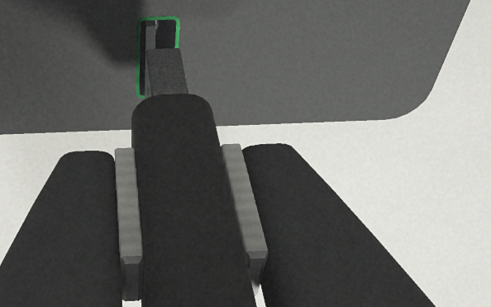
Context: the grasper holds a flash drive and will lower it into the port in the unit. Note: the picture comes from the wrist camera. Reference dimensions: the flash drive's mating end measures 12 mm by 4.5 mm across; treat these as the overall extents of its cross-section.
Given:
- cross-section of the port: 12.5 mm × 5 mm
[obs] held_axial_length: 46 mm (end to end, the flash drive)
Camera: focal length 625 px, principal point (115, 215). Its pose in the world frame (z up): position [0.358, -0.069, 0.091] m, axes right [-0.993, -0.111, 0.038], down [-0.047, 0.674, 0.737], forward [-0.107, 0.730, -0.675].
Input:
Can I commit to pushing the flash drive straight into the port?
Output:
Yes. It's lined up and straight, so guide it straight in.
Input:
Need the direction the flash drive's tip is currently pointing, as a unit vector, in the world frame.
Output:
[0.00, 0.00, -1.00]
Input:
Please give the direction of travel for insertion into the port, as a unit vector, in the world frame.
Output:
[0.00, 0.00, -1.00]
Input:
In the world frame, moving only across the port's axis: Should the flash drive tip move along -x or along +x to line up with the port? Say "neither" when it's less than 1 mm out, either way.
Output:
neither
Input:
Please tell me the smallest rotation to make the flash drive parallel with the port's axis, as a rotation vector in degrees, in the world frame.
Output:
[0, 0, 0]
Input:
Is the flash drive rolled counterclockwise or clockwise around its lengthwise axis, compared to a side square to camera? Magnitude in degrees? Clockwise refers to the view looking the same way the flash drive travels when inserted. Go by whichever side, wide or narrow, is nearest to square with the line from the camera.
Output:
9° clockwise
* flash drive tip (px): (161, 86)
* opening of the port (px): (156, 59)
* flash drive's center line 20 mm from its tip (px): (176, 190)
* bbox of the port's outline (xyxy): [139, 19, 176, 95]
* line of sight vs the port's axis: 34°
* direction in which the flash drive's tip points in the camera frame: [-0.04, -0.74, 0.68]
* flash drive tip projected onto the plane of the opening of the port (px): (157, 60)
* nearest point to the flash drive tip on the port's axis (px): (160, 85)
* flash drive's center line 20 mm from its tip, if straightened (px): (176, 190)
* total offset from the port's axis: 0.0 cm
